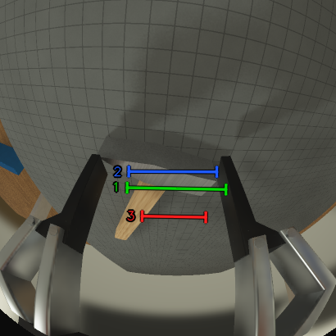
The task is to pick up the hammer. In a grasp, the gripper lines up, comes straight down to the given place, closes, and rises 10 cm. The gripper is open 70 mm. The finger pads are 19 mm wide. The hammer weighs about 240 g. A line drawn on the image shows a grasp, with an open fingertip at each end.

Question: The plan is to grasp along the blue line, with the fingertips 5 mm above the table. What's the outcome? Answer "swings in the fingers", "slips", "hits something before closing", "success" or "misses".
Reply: success
